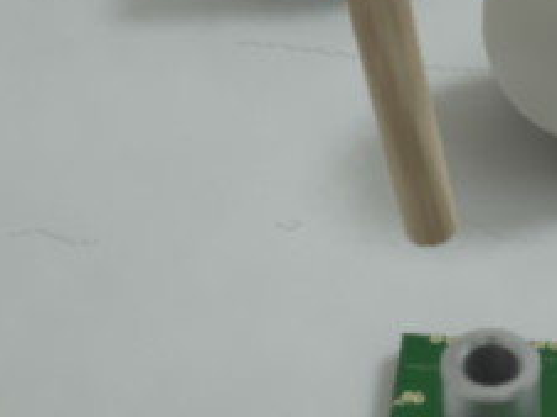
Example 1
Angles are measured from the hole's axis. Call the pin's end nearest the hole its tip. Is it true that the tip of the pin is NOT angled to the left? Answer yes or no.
yes
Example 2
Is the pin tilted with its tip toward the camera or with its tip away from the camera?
It's tilted 3° with its tip away from the camera.
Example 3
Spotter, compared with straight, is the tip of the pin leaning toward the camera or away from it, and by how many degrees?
Away from the camera, 3°
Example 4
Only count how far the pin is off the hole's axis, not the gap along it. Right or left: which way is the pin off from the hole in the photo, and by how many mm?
Left, 5 mm
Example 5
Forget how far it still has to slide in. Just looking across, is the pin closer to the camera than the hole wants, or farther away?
farther away
